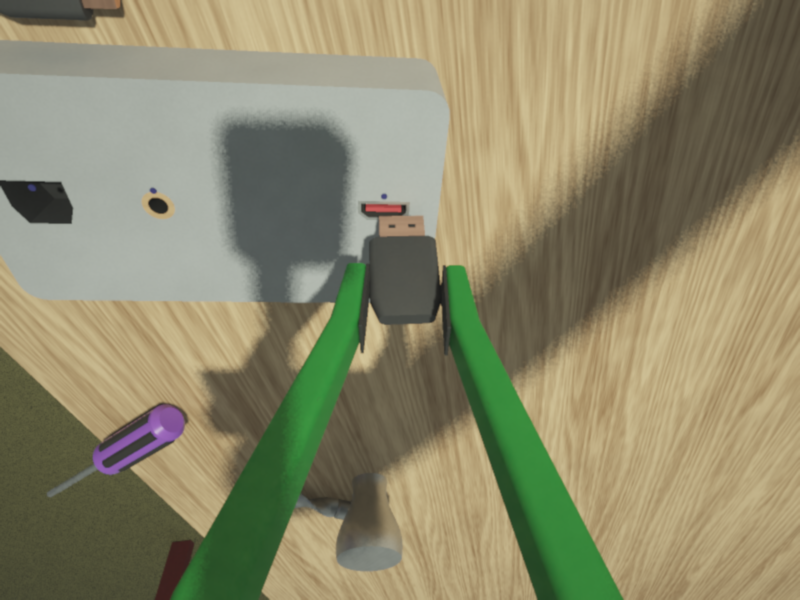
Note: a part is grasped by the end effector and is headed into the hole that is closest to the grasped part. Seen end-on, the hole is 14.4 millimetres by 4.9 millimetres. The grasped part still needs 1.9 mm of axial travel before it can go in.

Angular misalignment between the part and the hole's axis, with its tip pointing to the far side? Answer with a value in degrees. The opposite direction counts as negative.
-18
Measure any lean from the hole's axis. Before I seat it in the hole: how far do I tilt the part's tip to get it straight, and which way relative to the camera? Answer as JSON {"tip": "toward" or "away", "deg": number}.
{"tip": "away", "deg": 18}
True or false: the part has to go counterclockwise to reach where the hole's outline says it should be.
False.
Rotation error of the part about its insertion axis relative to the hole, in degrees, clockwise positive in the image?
-2
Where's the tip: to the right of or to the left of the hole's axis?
right
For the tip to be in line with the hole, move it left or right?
left
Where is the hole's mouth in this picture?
[383, 210]
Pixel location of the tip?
[401, 220]
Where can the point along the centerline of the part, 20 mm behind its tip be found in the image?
[404, 272]
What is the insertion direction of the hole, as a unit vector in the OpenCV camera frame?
[-0.04, -0.66, 0.75]
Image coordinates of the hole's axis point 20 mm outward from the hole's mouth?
[384, 247]
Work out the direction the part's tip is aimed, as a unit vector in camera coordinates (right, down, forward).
[-0.05, -0.86, 0.51]
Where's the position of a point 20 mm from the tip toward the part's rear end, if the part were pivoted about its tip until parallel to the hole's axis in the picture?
[404, 257]
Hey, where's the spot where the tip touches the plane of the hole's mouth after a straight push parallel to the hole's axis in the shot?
[400, 216]
